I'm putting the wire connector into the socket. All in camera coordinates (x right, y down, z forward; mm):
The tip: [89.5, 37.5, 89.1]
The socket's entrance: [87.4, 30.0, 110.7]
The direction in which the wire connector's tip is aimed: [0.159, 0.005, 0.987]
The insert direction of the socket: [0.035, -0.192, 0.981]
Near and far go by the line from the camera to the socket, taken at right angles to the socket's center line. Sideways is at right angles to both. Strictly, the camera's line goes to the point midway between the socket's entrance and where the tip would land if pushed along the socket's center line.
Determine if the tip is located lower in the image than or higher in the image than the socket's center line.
lower

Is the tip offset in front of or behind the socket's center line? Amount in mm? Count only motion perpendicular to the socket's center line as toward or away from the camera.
behind, 4.2 mm

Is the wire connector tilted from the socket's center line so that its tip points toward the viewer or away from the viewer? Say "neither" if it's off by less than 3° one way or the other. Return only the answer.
away
